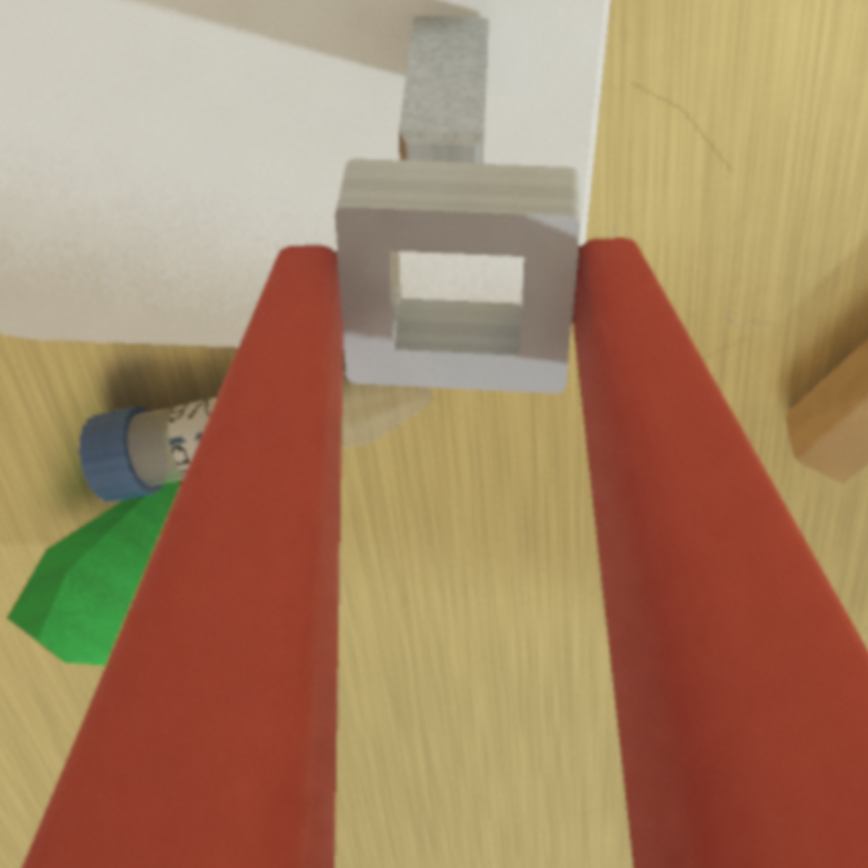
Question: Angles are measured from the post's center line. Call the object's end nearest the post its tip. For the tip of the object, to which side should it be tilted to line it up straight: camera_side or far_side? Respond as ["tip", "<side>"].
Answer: ["tip", "far_side"]

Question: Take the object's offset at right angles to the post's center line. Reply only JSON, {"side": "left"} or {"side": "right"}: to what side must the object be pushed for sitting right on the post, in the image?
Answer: {"side": "left"}

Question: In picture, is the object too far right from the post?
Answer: Yes

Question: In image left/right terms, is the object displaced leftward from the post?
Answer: No

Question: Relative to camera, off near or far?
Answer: Near

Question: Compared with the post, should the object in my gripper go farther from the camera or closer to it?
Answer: It should go farther from the camera.

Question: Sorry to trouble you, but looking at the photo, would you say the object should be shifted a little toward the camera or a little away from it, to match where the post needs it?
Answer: away
